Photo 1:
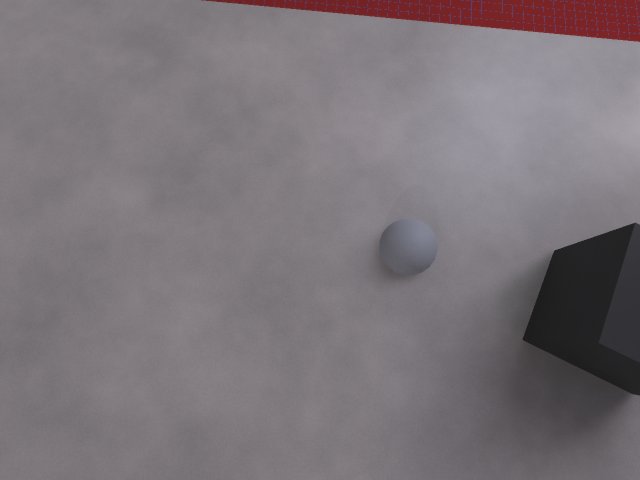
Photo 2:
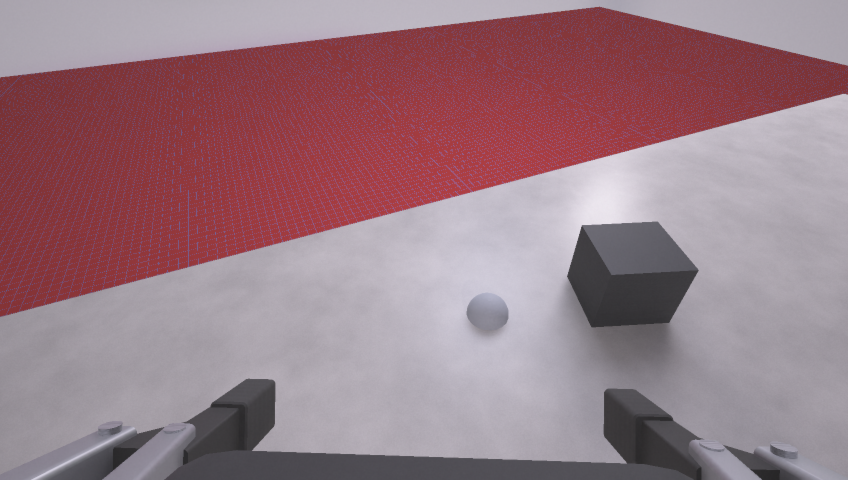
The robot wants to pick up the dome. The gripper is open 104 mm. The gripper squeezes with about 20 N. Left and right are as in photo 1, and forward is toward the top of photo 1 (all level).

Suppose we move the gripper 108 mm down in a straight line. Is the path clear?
Yes
